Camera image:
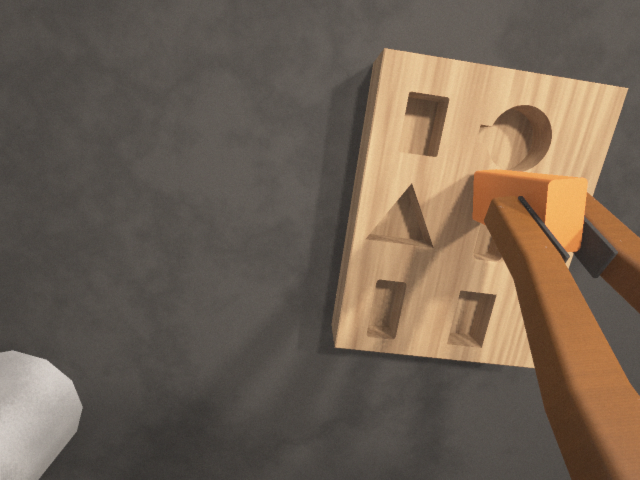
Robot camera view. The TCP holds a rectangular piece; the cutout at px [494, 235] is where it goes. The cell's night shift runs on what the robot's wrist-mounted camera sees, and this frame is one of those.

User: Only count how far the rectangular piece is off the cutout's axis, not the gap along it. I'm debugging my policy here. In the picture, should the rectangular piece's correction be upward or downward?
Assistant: Downward
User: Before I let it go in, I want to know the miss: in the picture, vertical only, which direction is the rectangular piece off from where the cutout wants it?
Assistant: Up
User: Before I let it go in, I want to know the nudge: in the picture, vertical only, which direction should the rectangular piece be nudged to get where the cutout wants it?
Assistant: Down
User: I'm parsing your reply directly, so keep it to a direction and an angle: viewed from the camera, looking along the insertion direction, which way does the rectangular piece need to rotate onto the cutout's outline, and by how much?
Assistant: clockwise 12°
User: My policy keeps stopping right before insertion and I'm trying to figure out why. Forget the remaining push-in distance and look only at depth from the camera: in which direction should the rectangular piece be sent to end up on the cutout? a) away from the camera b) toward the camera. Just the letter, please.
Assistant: a
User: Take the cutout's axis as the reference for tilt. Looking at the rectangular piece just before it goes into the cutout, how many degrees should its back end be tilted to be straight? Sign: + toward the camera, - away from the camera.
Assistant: -3°
